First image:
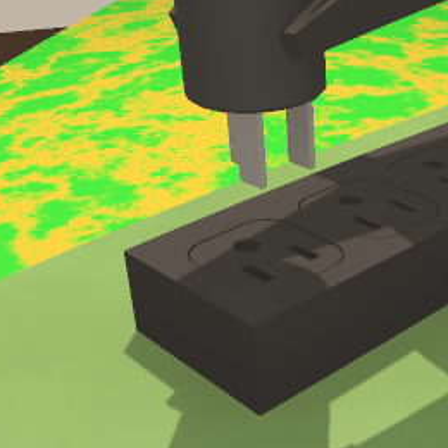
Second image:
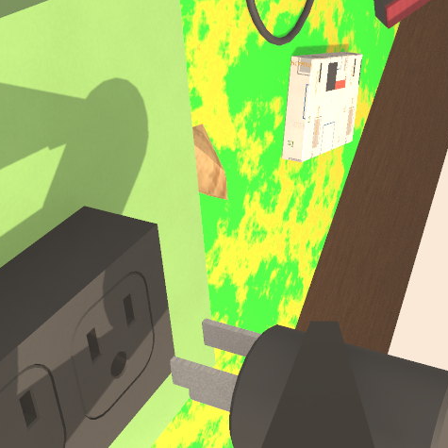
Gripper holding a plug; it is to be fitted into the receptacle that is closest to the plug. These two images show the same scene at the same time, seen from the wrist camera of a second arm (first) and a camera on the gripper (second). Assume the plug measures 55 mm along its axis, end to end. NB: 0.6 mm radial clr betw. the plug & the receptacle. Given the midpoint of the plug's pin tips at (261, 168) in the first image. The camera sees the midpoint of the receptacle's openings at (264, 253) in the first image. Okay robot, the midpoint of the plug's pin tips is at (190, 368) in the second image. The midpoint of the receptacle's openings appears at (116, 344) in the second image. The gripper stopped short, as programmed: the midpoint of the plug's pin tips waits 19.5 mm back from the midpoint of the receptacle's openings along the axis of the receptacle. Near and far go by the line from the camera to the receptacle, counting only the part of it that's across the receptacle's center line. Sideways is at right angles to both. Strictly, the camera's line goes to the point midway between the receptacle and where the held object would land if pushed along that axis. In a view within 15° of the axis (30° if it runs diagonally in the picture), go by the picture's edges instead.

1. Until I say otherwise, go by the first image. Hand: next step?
It's lined up and straight, so push it straight in.
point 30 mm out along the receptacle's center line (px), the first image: (255, 118)
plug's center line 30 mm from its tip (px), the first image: (250, 22)
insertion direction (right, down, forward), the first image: [0.09, 0.81, 0.58]
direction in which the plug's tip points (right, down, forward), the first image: [0.09, 0.80, 0.59]
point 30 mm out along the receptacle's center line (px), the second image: (234, 382)
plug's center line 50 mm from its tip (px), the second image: (418, 437)
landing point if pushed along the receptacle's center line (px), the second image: (115, 343)
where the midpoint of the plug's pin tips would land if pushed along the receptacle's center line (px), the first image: (266, 253)

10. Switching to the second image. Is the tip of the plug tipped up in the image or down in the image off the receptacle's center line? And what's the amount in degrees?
down, 1°

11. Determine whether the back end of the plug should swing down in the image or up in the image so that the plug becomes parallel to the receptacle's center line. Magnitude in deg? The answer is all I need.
down, 1°
